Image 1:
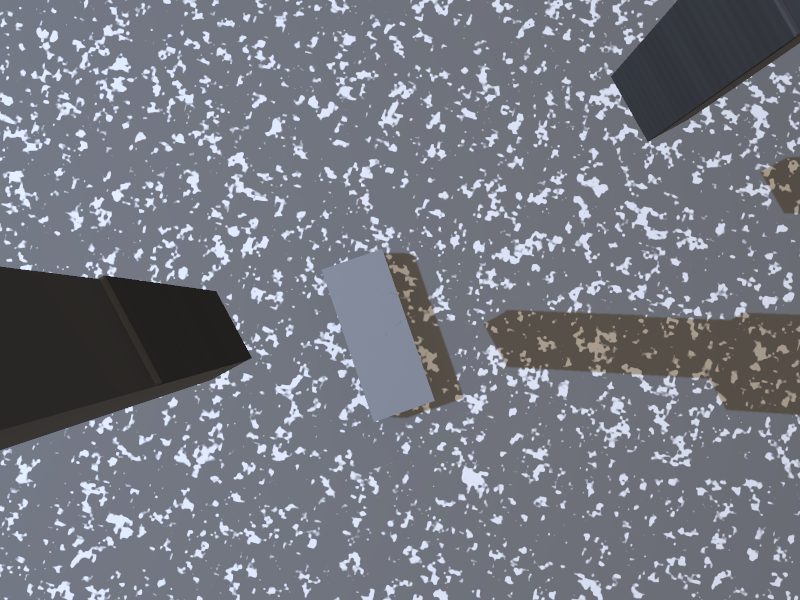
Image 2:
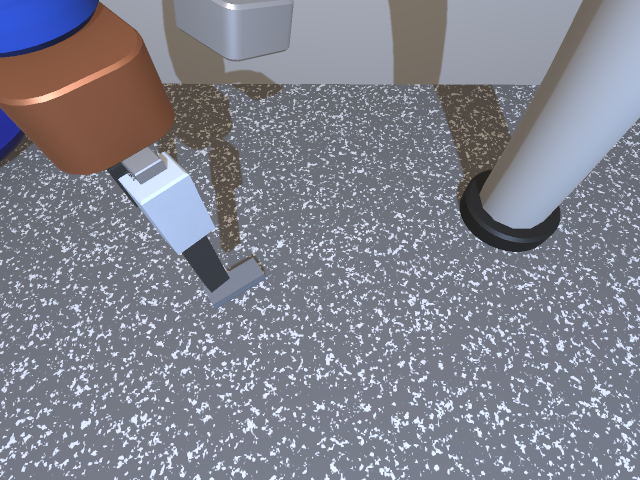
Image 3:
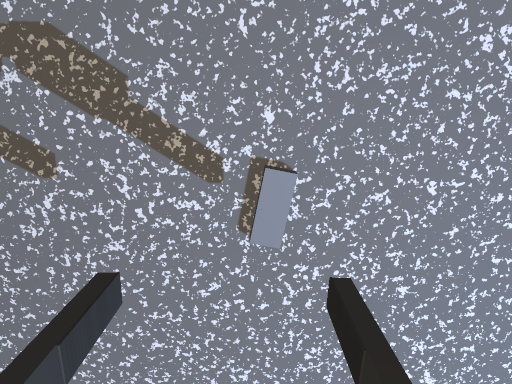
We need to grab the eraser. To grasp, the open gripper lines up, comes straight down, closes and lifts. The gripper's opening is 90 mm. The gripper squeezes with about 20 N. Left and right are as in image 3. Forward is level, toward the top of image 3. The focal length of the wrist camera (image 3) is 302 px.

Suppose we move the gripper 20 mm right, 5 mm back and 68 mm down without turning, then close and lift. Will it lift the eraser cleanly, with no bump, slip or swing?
Yes
